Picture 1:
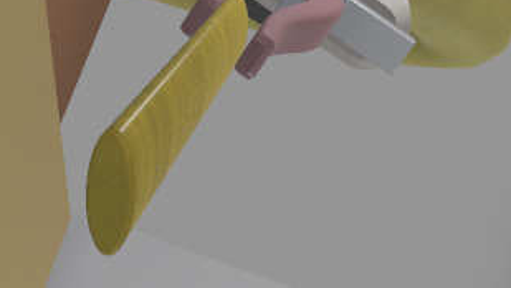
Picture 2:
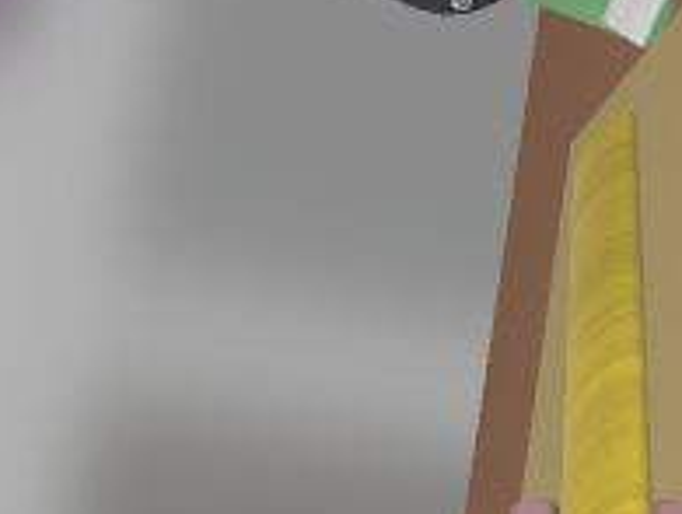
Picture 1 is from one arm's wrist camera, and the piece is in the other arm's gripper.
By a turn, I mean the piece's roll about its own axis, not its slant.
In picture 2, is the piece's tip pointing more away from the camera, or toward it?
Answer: away
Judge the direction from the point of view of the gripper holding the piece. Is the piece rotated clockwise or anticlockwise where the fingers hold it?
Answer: clockwise
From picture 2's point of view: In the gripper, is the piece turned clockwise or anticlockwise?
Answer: clockwise
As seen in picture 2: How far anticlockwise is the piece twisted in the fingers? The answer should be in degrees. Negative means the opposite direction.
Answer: -30
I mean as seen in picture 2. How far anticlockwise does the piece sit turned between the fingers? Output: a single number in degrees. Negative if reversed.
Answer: -30
